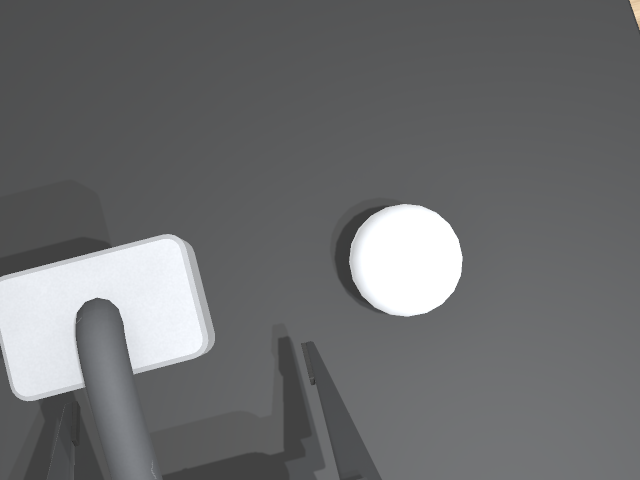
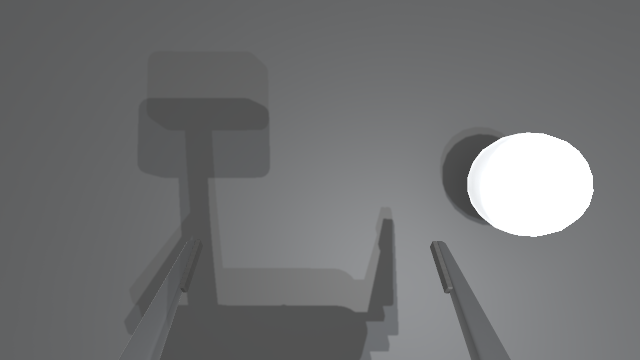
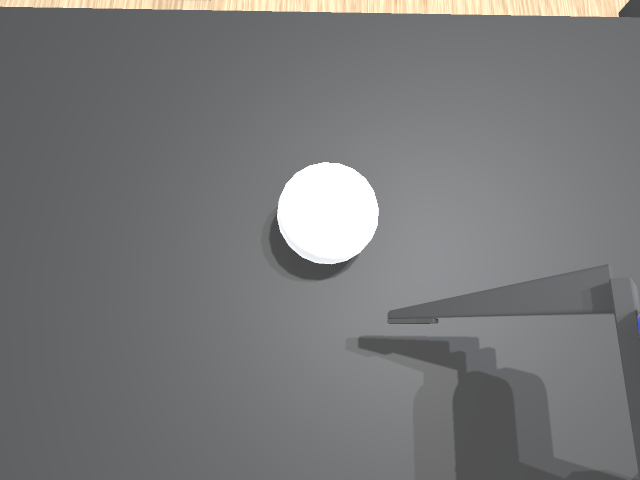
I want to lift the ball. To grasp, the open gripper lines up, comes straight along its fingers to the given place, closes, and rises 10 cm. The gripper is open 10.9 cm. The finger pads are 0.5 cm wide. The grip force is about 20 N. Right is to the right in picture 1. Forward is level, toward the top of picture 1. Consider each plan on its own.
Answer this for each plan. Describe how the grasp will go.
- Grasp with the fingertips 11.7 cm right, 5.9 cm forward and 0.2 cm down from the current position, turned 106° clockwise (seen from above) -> It slips out of the fingers as they lift.
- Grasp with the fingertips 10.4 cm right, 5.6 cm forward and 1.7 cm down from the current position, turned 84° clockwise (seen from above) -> It's held firmly, and lifts cleanly.
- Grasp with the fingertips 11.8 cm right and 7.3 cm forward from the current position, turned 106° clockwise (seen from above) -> It slips out of the fingers as they lift.
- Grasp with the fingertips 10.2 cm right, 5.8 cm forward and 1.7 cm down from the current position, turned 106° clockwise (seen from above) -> It's held firmly, and lifts cleanly.
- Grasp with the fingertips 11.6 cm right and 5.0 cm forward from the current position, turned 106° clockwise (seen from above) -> It slips out of the fingers as they lift.
